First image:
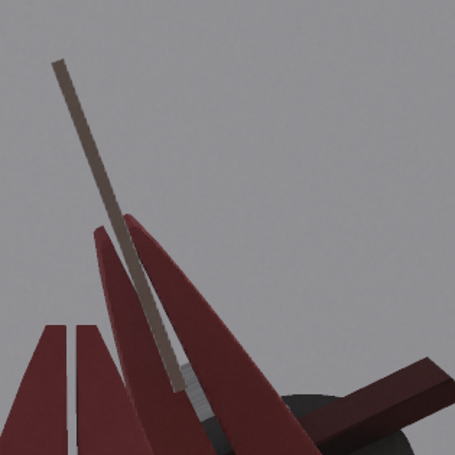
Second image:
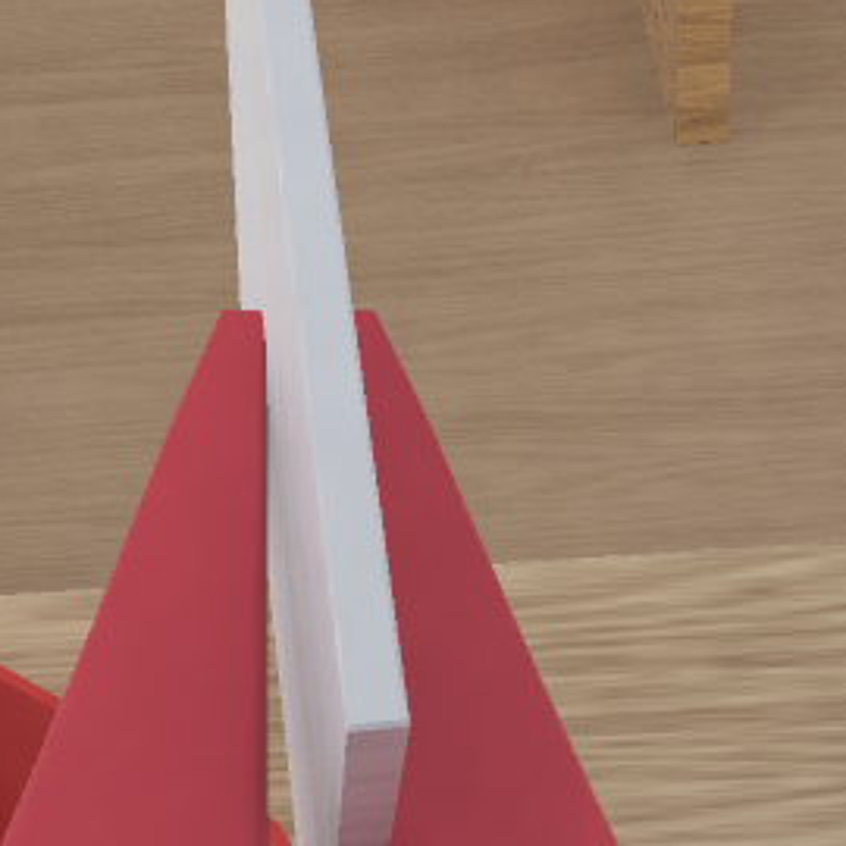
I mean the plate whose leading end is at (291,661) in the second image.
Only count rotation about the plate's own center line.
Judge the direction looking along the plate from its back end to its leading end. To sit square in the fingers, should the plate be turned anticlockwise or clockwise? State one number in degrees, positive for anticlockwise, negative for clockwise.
-6
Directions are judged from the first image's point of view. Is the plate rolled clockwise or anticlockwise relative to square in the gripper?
Clockwise
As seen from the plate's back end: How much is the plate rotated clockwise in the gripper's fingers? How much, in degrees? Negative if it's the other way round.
-6
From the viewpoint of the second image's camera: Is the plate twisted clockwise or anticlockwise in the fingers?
Anticlockwise
